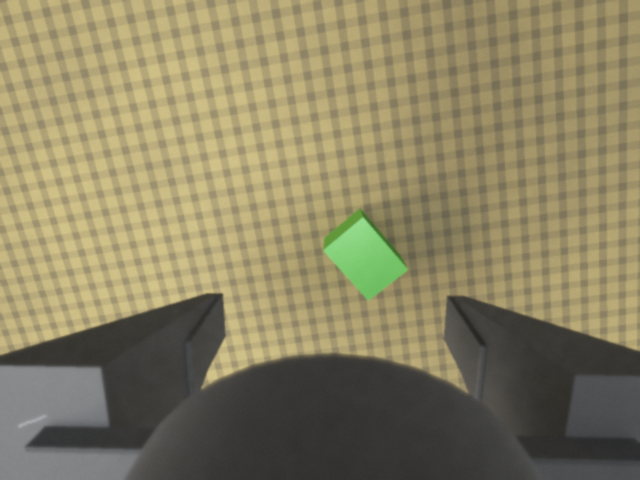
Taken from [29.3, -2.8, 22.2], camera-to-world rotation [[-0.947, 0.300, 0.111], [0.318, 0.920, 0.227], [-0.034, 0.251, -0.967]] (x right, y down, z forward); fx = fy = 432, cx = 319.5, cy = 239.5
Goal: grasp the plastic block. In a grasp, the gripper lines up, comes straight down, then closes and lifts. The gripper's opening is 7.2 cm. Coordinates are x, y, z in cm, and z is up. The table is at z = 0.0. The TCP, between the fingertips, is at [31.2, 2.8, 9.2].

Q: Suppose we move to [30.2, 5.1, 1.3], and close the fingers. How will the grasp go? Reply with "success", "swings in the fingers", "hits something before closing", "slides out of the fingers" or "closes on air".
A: slides out of the fingers
